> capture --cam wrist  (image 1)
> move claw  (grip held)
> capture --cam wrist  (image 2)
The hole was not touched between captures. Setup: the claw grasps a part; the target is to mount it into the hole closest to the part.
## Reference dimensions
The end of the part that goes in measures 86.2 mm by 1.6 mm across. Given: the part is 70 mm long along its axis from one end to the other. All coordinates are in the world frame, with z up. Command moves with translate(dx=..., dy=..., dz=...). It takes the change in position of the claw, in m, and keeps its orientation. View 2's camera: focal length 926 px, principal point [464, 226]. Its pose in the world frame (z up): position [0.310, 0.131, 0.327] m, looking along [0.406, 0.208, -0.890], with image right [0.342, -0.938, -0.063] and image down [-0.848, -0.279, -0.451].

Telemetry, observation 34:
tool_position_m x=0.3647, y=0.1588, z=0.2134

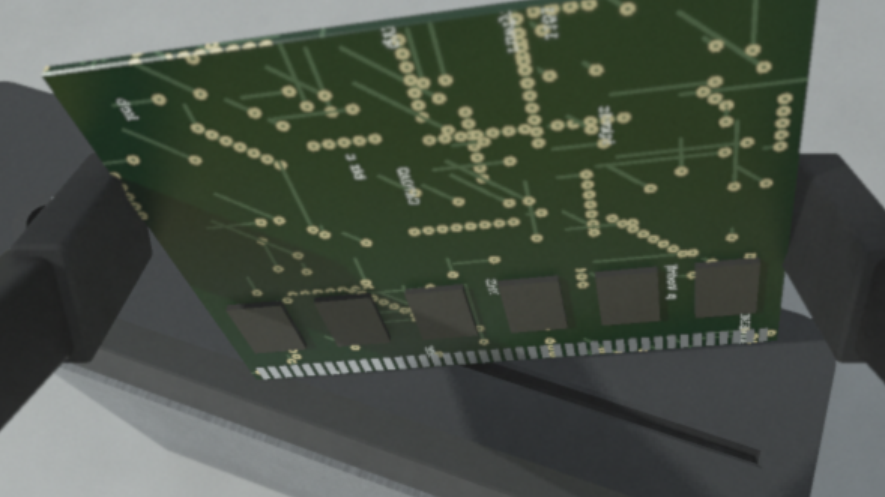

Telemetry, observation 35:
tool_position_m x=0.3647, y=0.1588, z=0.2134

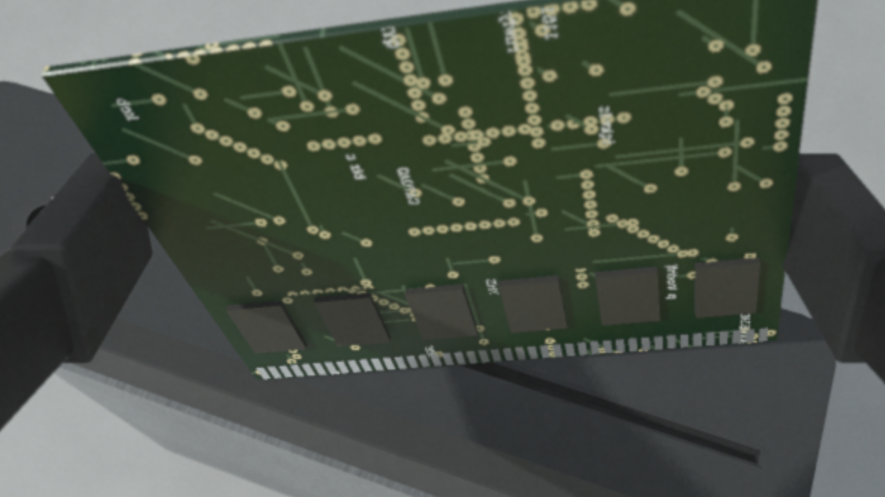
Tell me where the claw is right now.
x=0.3647, y=0.1588, z=0.2134
